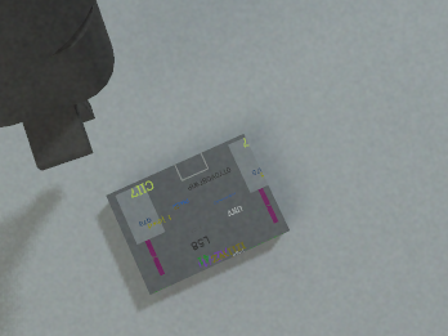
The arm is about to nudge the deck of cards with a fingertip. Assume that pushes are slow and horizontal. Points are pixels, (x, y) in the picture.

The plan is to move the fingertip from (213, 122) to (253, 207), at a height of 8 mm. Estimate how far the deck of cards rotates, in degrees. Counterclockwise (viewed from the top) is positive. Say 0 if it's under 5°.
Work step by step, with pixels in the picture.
In the picture, it goes mostly down.
The center of mass is at (197, 214).
The push's line passes right of the center of mass.
Pushing down, right of the center of mass, turns it clockwise.
Answer: -39
